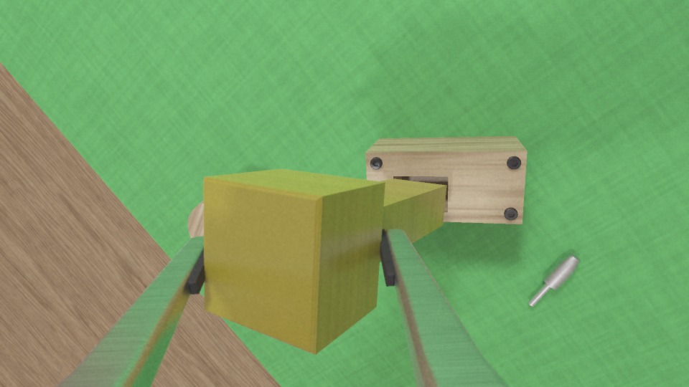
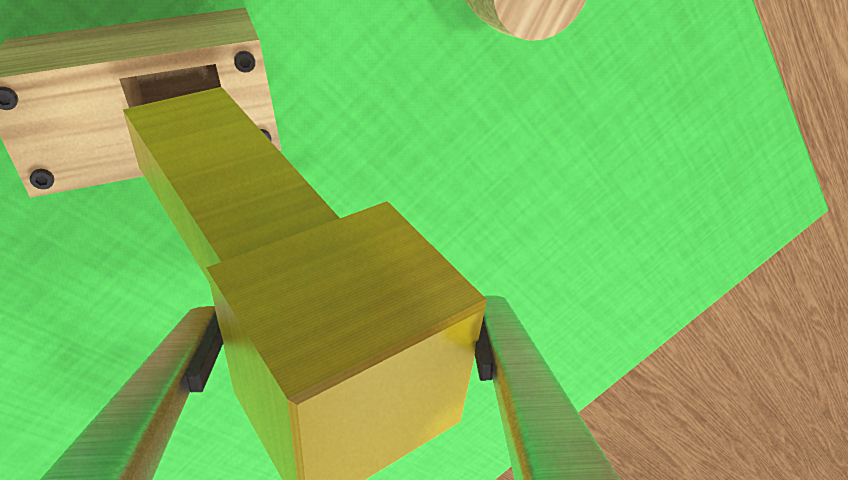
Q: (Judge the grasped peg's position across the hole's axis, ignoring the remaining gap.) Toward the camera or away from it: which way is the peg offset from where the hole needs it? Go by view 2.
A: Away

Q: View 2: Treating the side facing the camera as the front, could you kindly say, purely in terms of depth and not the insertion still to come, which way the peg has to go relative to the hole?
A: Toward the front

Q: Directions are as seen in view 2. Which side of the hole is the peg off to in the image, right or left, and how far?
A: Right, 0.6 mm

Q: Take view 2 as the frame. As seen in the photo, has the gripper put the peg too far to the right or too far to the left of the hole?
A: It has put it too far to the right.

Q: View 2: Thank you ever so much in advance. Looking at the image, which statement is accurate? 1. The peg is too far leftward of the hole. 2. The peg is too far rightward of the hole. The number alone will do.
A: 2

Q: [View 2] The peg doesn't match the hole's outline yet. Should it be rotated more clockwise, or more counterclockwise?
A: It should be rotated more counterclockwise.

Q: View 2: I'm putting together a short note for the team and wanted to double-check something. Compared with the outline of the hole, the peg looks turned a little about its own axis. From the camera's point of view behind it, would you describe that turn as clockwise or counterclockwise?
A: Clockwise

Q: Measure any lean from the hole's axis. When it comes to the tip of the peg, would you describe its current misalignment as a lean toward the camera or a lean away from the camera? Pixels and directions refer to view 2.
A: Toward

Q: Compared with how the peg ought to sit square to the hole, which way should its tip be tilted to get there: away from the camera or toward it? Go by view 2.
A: Away from the camera

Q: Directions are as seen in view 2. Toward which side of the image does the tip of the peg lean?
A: Left

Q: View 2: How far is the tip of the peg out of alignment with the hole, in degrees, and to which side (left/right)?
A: 18 degrees, left
